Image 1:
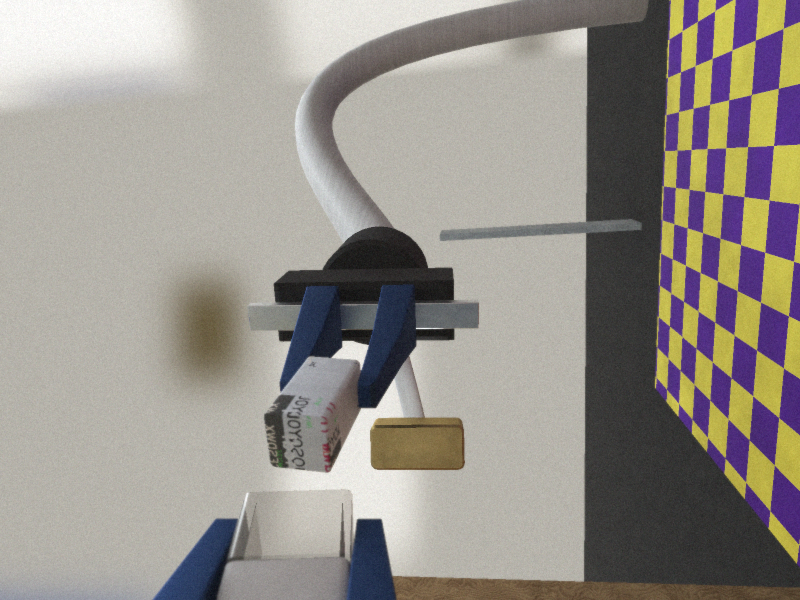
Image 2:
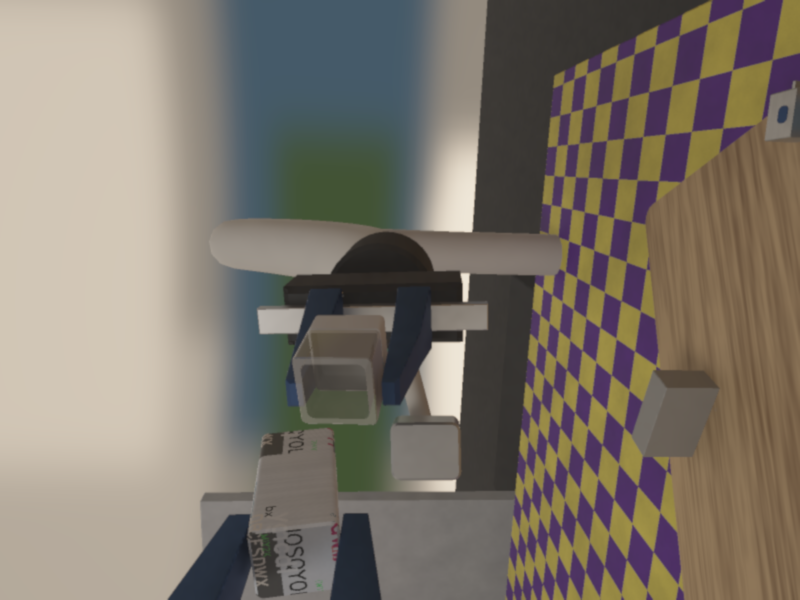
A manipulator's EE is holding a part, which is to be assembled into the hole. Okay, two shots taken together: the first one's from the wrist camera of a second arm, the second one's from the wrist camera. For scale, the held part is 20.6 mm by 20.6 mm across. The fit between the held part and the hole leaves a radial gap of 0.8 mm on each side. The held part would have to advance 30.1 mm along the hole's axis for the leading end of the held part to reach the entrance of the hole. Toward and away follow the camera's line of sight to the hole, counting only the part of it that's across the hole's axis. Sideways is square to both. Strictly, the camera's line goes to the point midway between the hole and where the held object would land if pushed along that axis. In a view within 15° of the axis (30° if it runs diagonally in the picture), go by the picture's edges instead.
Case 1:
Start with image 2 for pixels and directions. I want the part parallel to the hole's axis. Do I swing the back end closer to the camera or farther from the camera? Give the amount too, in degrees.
farther, 9 degrees
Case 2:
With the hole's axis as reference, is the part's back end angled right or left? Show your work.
Leading end at x=300, y=459
30 mm back along its center line: x=297, y=533
If it were straight, that would be at x=268, y=541
The difference has a component of 25.0 px right
At about 4.03 px/mm, that's 25.0 / 4.03 = 6.2 mm
Its back end leans asin(6.2 / 30) = 12° that way, so its leading end points left
=> right
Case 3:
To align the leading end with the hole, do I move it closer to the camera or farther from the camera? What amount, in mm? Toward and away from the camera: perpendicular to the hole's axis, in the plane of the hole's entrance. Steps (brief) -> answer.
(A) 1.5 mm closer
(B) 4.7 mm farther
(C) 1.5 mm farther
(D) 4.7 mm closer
Image 2: leading end at x=300, y=459, hole at x=335, y=392
Image 1: leading end at x=297, y=444, hole at x=301, y=528
Let g be the gap along the axis, d the offset away from image 2's camera, and s the offset to the right in image 2
s ≈ -2.7 mm
In image 2 it looks 21.8 mm out along the axis: 0.6 g + 0.8 d + 0.01 s = 21.8
In image 1 it looks -4.8 mm across the axis (right is positive): -0.54 d + 0.84 s = -4.8
Solving: g = 30.1 mm, d = 4.7 mm
=> D
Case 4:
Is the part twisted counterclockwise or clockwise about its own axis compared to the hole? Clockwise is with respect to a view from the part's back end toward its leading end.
clockwise
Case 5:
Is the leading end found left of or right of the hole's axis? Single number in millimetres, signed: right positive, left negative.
-2.7
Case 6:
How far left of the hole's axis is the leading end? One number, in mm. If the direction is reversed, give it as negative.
2.7
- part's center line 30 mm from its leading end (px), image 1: x=327, y=394
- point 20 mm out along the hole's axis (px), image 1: x=308, y=474
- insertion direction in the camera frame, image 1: [0.05, 0.43, -0.90]
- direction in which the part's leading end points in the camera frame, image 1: [-0.20, 0.36, -0.91]
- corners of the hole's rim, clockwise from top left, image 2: x=299, y=364, x=364, y=364, x=370, y=419, x=308, y=418
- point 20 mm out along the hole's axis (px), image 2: x=321, y=429
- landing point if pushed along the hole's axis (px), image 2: x=324, y=399
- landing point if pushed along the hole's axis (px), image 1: x=283, y=520
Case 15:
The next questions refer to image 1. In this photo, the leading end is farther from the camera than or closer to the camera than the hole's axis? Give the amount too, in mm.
closer, 2.3 mm
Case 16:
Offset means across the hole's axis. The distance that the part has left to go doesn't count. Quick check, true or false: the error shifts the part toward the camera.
True
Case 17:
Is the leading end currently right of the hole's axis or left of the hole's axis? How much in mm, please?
left, 4.9 mm
